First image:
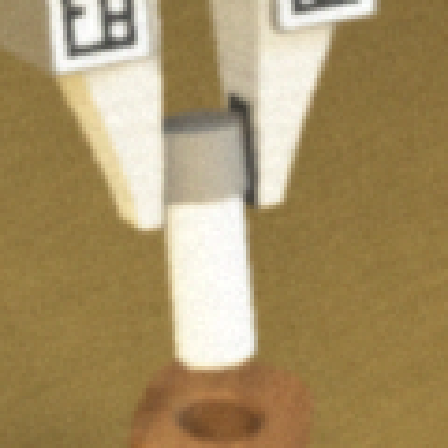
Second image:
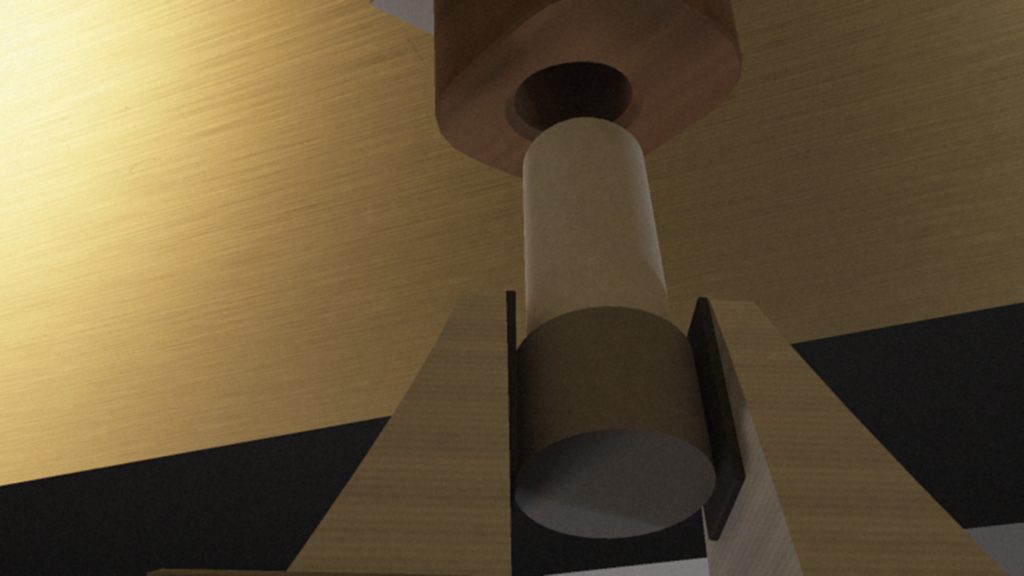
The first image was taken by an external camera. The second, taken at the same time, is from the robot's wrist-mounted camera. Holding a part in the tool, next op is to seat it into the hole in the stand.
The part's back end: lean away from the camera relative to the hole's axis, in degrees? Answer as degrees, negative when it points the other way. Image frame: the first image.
15
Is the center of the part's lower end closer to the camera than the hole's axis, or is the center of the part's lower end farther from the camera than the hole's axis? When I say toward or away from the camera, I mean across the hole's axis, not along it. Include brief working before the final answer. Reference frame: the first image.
The first image: leading end at (216, 357), hole at (219, 415)
The second image: leading end at (582, 162), hole at (573, 107)
Let g be the gap along the axis, d the offset away from the first image's camera, and s the offset to the right in the first image
s ≈ -1.5 mm
In the first image it looks 9.5 mm out along the axis: 0.83 g + 0.55 d = 9.5
In the second image it looks 5.7 mm out along the axis: 0.8 g - 0.49 d + 0.34 s = 5.7
Solving: g = 9.5 mm, d = 2.9 mm
Answer: farther
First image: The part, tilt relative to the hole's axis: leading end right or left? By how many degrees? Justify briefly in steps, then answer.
Leading end at (216, 357)
30 mm back along its center line: (200, 180)
If it were straight, that would be at (232, 199)
The difference has a component of 33.6 px left
At about 6.22 px/mm, that's 33.6 / 6.22 = 5.4 mm
Its back end leans asin(5.4 / 30) = 10° that way, so its leading end points right
Answer: right, 10 deg
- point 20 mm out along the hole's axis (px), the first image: (229, 313)
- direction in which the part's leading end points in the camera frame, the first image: [0.13, 0.90, 0.41]
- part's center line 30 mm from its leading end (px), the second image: (604, 387)
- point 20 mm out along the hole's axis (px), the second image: (588, 263)
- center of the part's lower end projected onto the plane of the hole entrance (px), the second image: (575, 89)
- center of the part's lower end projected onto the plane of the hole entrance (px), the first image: (211, 405)
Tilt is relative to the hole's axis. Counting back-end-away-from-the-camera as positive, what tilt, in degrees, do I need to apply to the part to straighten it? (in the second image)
18 degrees
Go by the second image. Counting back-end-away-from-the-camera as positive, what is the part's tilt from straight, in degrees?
-18 degrees
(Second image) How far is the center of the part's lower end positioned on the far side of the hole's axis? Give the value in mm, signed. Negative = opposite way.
-3.2
